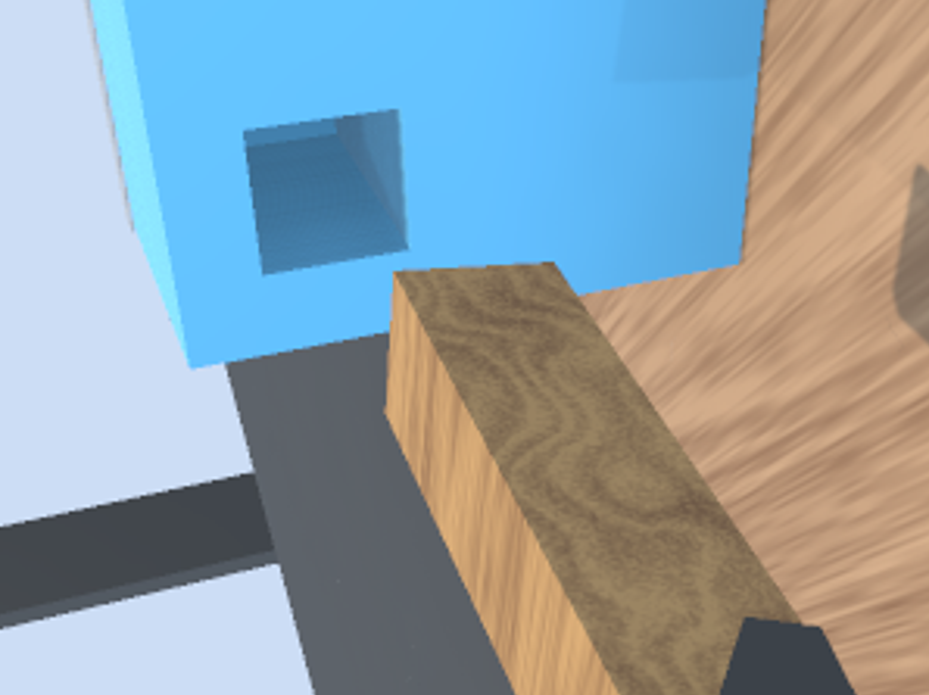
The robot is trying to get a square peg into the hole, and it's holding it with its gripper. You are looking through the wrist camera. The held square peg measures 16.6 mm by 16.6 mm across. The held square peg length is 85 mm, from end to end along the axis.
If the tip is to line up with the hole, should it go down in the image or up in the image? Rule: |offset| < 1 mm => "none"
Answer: down

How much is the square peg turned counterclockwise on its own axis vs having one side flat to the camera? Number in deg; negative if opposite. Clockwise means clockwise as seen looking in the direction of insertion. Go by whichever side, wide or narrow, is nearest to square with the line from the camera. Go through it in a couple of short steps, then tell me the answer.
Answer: Across its tip, its midline runs from (393, 340) to (537, 330)
Square to the camera, that would run from (401, 372) to (531, 298)
So it's rolled about 30° clockwise
=> -30

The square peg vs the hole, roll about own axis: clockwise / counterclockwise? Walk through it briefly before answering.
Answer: Across its tip, its midline runs from (393, 340) to (537, 330)
Matched to the hole, that would run from (393, 348) to (537, 323)
So it's rolled about 7° clockwise
=> clockwise

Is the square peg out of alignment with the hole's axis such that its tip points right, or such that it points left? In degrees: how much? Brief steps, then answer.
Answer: Tip at (466, 335)
50 mm back along its center line: (651, 661)
If it were straight, that would be at (672, 654)
The difference has a component of 21.2 px left
At about 11.95 px/mm, that's 21.2 / 11.95 = 1.8 mm
Its tail end leans asin(1.8 / 50) = 2° that way, so its tip points right
=> 2 degrees right

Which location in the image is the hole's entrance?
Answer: (331, 193)

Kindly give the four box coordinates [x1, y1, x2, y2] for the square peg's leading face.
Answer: [390, 264, 545, 404]

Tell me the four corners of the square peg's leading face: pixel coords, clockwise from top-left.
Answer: (397, 273), (545, 264), (529, 392), (390, 404)

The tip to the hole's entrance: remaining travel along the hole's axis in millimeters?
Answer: 39.3 mm

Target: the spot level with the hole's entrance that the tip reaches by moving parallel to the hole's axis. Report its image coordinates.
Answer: (359, 168)

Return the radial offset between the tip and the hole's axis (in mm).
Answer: 4.5
